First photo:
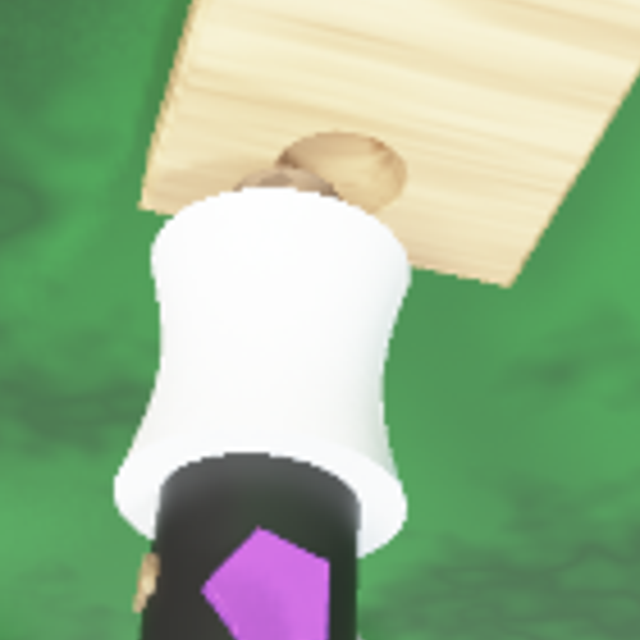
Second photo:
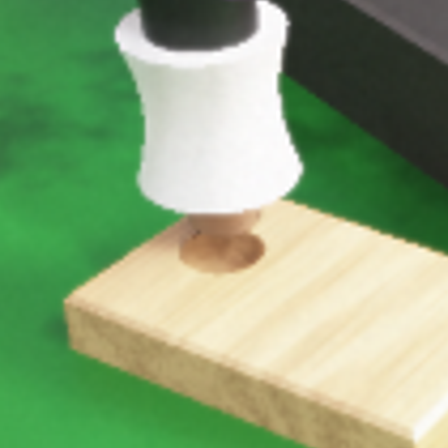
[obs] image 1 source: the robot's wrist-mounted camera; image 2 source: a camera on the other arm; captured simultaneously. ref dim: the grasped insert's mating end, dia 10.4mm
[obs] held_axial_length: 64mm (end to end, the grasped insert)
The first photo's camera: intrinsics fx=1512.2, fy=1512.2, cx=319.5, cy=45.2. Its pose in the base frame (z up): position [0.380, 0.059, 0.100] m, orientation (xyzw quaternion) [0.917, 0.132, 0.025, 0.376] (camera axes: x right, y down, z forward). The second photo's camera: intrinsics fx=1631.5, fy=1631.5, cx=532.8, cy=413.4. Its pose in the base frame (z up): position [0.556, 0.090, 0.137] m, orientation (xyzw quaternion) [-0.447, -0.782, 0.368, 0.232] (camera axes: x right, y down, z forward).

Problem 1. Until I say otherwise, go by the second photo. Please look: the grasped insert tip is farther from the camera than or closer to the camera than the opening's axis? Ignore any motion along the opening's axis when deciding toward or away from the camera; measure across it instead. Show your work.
The second photo: leading end at (225, 219), opening at (222, 250)
The first photo: leading end at (286, 202), opening at (340, 177)
Let g be the gap along the axis, d the offset away from the second photo's camera, and s the offset to the right in the second photo
s ≈ 0.9 mm
In the second photo it looks 4.4 mm out along the axis: 0.84 g + 0.54 d = 4.4
In the first photo it looks -4.8 mm across the axis (right is positive): -0.89 d - 0.46 s = -4.8
Solving: g = 2.1 mm, d = 4.9 mm
Answer: farther
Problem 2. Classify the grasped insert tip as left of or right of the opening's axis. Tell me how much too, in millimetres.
right, 0.9 mm
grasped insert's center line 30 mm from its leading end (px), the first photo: (259, 508)
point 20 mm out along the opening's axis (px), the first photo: (329, 362)
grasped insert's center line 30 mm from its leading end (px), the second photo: (201, 24)
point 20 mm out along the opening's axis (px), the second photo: (209, 125)
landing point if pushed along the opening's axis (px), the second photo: (226, 231)
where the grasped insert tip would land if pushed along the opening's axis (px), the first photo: (288, 184)
